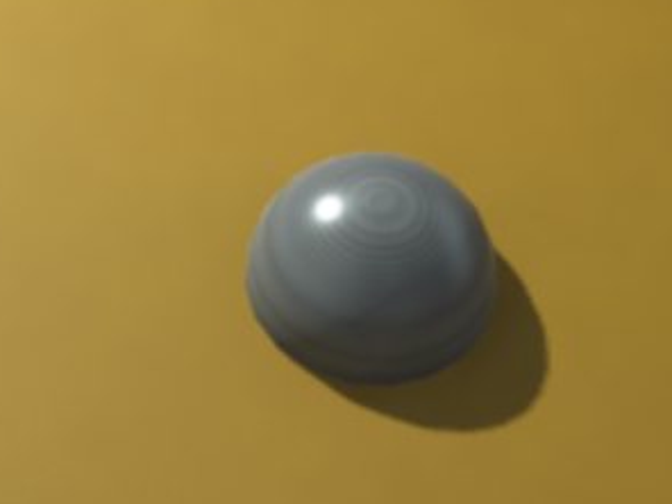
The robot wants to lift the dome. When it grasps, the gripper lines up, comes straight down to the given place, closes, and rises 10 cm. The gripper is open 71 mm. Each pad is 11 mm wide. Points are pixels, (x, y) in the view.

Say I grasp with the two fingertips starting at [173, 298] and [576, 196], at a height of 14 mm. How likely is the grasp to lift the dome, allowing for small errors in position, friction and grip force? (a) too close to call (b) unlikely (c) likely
b
